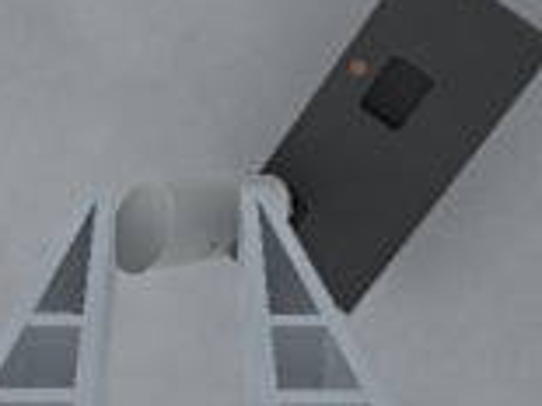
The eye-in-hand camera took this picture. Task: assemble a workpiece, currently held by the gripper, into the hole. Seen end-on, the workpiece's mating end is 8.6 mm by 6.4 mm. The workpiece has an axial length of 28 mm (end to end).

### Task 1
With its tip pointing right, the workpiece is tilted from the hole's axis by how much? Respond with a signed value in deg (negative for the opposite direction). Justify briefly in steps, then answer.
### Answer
Tip at [283, 213]
20 mm back along its center line: [184, 223]
If it were straight, that would be at [249, 253]
The difference has a component of 71.8 px left
At about 7.28 px/mm, that's 71.8 / 7.28 = 9.9 mm
Its back end leans asin(9.9 / 20) = 30° that way, so its tip points right
Answer: 30
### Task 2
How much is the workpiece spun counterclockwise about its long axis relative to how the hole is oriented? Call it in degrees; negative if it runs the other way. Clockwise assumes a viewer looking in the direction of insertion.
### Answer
-4
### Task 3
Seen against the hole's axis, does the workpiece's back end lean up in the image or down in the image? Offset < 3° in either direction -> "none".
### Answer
up
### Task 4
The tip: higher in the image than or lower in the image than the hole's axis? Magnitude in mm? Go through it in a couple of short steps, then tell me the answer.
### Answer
Tip at [283, 213], hole at [395, 93]
Gap along the axis ≈ 2.6 mm
Pushed straight in, it lands at [287, 209]
Its miss has a component of 122.3 px down in the image
Scale that way ≈ 6.73 px/mm
Offset = 122.3 / 6.73 = 18.2 mm
Answer: 18.2 mm lower
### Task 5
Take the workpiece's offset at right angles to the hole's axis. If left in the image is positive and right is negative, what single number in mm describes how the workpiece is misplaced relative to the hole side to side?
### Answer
+15.2 mm
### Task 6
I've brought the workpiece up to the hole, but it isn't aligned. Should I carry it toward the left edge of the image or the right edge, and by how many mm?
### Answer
The right edge, 15.2 mm
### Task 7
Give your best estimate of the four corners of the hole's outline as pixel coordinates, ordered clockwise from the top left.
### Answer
[394, 53], [434, 82], [396, 133], [357, 105]
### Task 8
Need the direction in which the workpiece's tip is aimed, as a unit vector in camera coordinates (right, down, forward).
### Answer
[0.73, -0.01, 0.68]
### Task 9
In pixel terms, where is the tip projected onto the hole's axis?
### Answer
[392, 97]
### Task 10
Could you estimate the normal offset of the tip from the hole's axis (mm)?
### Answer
23.7
